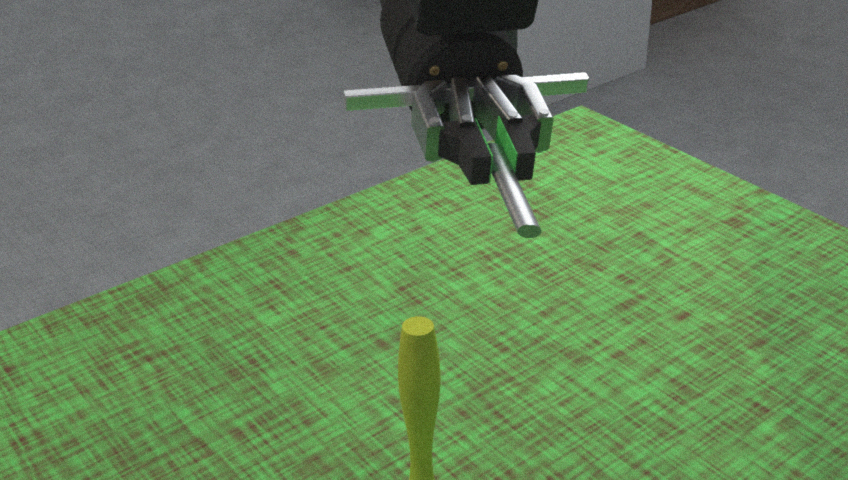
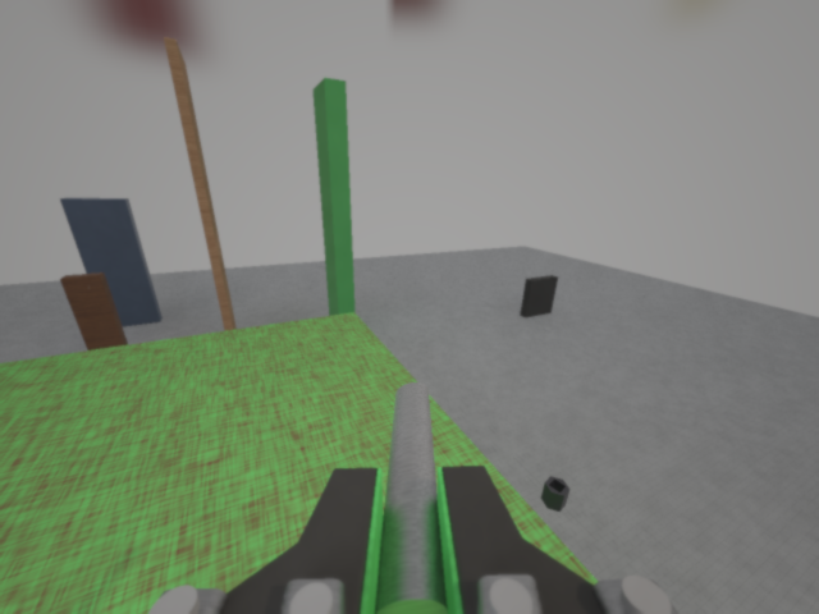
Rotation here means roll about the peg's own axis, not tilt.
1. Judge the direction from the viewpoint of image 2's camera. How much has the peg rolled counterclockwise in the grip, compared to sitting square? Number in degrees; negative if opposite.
15

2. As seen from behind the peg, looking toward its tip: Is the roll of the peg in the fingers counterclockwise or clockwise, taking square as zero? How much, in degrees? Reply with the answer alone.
15° counterclockwise
